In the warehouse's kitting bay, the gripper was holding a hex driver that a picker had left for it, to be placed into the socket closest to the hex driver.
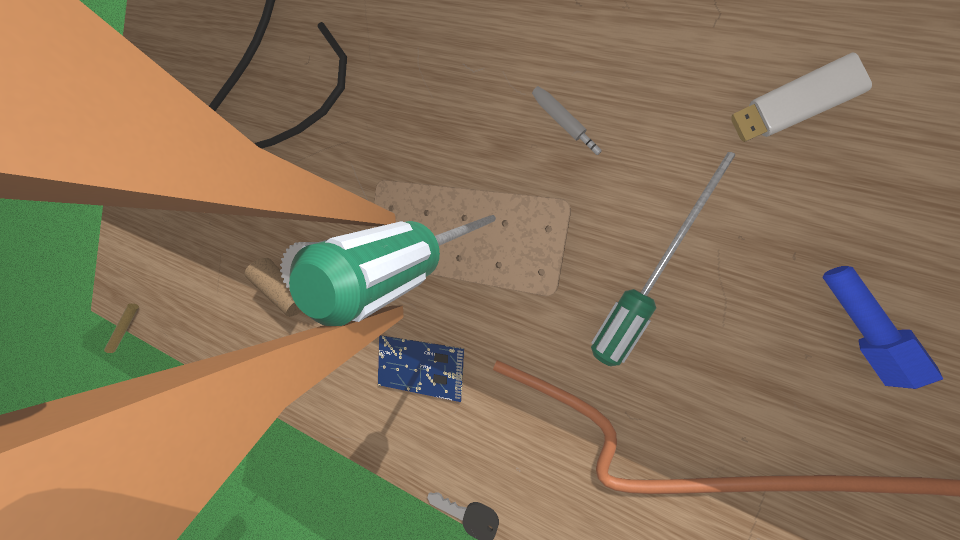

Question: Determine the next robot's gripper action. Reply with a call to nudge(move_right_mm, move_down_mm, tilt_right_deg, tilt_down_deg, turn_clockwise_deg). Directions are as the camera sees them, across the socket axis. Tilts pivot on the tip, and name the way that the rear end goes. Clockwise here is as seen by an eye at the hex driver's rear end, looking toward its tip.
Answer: nudge(-0.5, 0.6, 2, -11, 13)
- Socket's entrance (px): [504, 223]
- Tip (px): [492, 218]
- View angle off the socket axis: 13°

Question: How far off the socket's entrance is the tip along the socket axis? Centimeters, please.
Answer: Unclear when looking along the axis: probably 2.70 to 4.80 cm. A look from the side would help.
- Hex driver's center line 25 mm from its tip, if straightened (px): [477, 213]
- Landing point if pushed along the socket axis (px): [505, 222]
